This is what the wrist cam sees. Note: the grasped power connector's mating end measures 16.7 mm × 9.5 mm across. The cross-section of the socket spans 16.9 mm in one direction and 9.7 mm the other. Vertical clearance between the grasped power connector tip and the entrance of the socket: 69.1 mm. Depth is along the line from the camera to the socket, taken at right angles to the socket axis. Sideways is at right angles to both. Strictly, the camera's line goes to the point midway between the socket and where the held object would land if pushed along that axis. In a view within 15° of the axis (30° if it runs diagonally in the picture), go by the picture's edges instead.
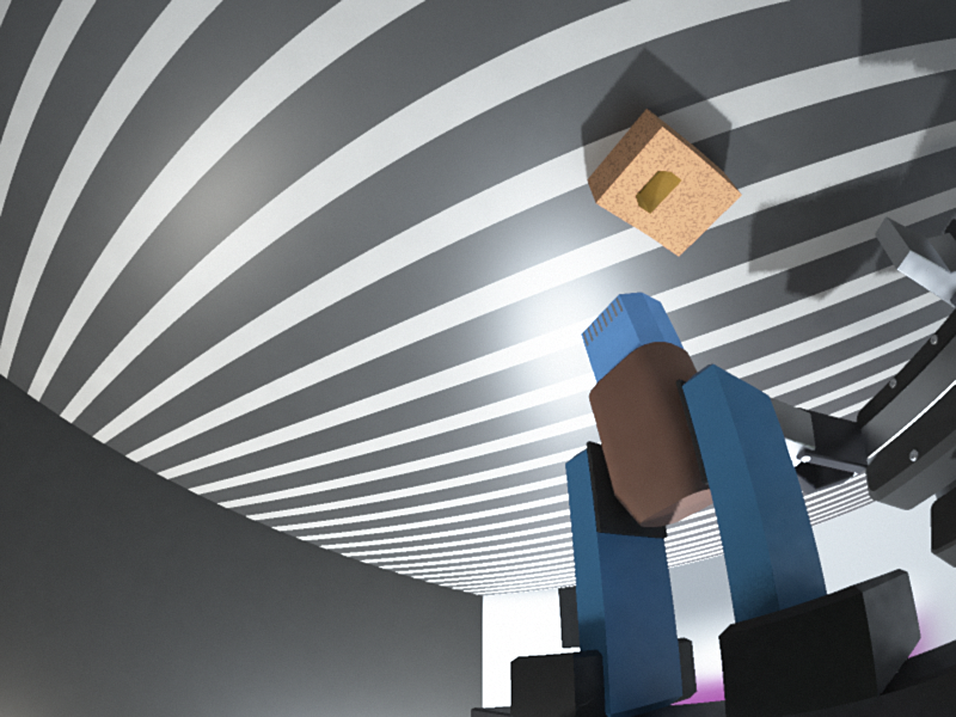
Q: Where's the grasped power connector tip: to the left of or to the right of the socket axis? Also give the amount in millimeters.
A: Left, 22.2 mm
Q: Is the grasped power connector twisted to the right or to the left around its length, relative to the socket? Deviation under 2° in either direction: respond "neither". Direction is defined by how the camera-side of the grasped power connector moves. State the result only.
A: neither
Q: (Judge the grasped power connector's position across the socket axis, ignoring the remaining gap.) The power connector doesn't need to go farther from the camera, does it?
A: Yes, it does.
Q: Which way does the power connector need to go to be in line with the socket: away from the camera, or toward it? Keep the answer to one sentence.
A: It needs to go away from the camera.
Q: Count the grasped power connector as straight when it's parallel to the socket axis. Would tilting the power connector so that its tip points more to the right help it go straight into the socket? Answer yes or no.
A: yes
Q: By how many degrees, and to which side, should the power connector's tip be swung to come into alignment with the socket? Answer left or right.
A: 5 degrees, right
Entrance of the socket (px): [656, 190]
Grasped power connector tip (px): [616, 321]
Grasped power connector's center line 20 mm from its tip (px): [649, 406]
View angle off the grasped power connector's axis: 51°
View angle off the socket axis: 36°
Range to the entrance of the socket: 15.7 cm
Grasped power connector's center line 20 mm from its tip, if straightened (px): [637, 408]
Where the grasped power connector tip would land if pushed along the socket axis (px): [565, 158]
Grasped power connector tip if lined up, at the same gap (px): [736, 351]
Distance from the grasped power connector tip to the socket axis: 33.6 mm
